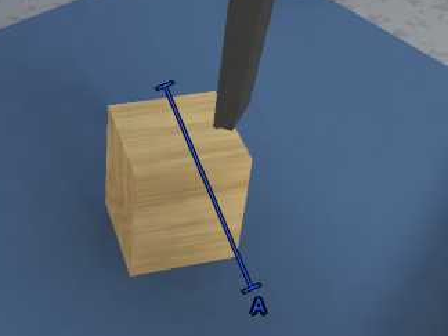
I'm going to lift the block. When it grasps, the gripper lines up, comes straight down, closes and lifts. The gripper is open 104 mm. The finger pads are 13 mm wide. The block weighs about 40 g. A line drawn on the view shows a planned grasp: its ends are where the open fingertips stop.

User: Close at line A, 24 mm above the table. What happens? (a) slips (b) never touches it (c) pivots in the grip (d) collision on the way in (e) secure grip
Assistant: e
